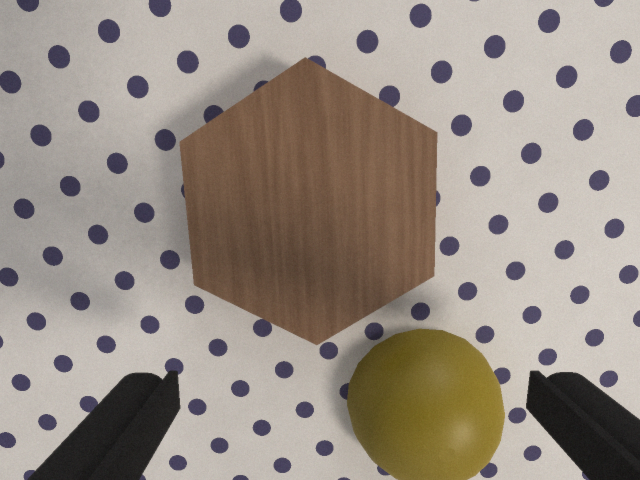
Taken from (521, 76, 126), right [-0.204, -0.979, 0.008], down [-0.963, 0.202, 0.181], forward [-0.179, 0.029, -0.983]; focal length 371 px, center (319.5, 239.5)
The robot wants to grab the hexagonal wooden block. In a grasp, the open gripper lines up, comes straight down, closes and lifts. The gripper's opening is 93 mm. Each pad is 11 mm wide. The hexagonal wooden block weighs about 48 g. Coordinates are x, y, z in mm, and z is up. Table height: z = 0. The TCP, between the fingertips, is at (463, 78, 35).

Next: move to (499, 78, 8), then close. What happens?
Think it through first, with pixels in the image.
Open fingertips: (178, 241) and (465, 241)
Their height above the table: 8 mm
Way in: clear.
The fingers overlap it by 9 mm from their tips.
Width at the pads: 73 mm
Once gripped, the pads press on it head-on.
Weight: about 48 g
Center of mass: (311, 208), 11 mm horizontally from the middle of where it's gripped
The pads can hold that.
Answer: It's held firmly, and lifts cleanly.

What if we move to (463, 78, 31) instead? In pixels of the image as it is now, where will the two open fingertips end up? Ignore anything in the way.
(186, 379) and (517, 378)

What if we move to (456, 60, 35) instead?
(249, 399) and (593, 399)

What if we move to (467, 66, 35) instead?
(217, 367) and (568, 366)

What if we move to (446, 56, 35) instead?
(271, 427) and (610, 426)

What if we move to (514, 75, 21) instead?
(160, 195) and (489, 196)

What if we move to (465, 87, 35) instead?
(143, 389) and (491, 389)

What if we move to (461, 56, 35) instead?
(261, 378) and (608, 377)
